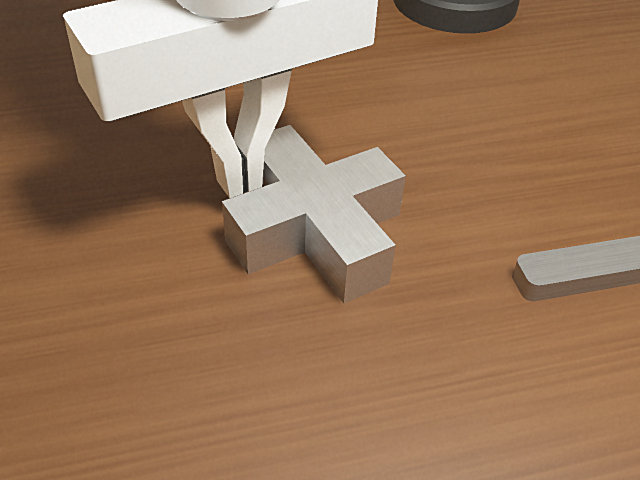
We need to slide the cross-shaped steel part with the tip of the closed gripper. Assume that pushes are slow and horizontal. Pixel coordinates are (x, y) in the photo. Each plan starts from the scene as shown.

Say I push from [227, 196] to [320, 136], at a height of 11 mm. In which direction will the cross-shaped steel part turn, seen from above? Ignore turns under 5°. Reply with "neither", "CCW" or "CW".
CW

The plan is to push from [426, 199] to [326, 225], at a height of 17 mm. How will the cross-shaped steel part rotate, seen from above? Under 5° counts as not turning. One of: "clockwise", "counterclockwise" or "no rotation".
clockwise

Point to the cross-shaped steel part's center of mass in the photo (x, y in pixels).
[315, 208]

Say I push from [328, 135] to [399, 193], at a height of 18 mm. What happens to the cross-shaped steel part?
It slides, and turns clockwise by about 35° (seen from above).

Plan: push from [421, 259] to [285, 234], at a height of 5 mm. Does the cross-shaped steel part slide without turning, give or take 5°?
No.

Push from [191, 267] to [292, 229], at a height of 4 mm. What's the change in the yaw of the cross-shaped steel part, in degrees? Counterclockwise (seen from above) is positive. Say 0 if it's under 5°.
0

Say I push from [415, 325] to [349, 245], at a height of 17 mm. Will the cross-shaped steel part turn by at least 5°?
No

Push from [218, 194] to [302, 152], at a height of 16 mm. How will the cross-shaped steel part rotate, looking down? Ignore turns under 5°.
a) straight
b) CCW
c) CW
c

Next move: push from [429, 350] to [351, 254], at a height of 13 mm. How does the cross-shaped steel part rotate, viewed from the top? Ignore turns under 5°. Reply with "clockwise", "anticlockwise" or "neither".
neither

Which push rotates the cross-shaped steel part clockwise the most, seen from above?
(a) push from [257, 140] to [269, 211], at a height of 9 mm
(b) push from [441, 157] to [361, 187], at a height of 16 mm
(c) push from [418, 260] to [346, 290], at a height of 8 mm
(c)
